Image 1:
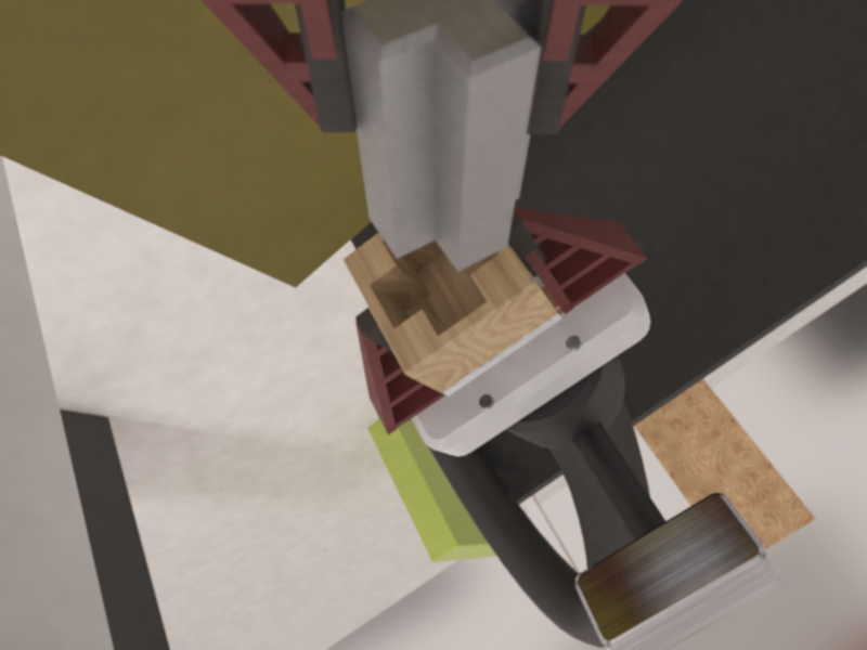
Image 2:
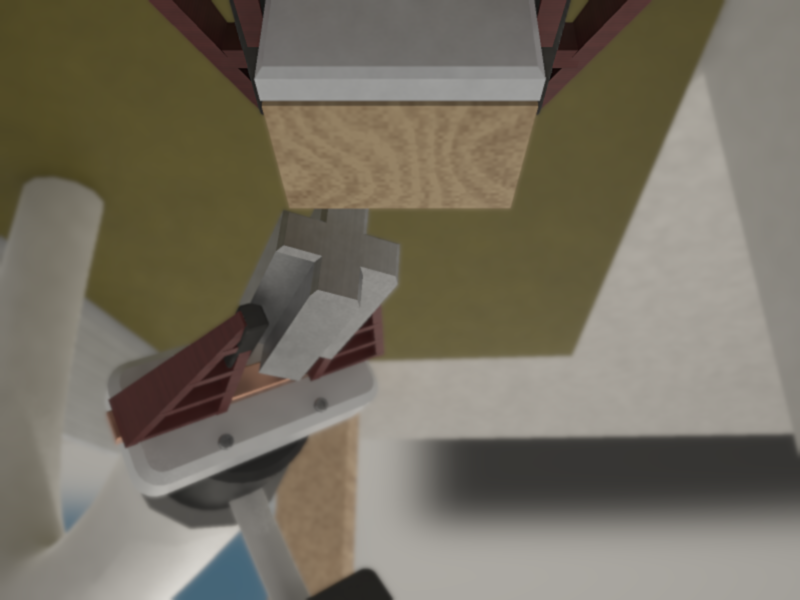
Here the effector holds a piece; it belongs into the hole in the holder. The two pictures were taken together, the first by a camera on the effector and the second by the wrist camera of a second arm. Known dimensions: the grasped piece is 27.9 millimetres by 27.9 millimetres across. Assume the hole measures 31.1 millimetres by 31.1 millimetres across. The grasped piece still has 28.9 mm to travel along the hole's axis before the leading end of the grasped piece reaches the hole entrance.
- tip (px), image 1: (444, 211)
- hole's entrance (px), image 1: (432, 270)
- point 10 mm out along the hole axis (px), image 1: (415, 255)
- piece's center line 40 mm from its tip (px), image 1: (448, 45)
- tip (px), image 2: (343, 244)
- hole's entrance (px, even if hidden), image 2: (400, 125)
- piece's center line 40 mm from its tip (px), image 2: (293, 319)
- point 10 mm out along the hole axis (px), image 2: (400, 161)
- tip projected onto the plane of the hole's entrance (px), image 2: (330, 158)
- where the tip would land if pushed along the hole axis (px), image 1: (488, 263)

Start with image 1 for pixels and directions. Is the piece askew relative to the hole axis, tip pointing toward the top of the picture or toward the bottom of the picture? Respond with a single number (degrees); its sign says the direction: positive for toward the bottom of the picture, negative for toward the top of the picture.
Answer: 10

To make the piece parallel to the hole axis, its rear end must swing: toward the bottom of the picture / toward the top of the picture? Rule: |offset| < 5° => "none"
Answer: down

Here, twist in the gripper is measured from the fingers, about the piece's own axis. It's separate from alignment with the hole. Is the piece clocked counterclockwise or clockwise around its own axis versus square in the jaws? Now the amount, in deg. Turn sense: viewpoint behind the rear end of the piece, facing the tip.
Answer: counterclockwise, 31°

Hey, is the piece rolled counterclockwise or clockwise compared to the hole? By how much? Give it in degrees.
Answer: counterclockwise, 3°

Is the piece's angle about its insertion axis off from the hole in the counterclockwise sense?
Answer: Yes.

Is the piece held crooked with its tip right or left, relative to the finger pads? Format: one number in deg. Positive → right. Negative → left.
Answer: 0
